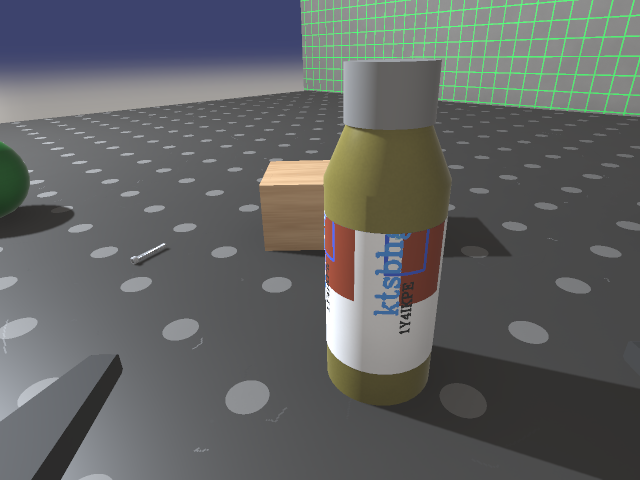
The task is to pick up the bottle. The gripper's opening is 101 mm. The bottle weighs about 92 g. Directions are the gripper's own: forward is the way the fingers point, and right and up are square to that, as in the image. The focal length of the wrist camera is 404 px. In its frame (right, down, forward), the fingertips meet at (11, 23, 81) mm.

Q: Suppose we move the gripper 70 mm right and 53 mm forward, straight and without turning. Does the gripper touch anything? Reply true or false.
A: true

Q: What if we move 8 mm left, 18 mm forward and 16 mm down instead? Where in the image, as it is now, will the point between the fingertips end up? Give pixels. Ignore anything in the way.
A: (330, 358)

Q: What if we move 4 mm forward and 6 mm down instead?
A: (370, 367)

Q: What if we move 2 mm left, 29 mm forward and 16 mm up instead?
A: (351, 224)

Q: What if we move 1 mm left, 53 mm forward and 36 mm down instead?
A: (348, 332)

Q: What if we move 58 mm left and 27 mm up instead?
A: (40, 242)

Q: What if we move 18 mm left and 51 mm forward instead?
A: (296, 245)

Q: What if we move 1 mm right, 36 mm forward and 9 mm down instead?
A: (358, 296)

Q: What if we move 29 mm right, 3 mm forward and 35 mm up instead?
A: (545, 178)
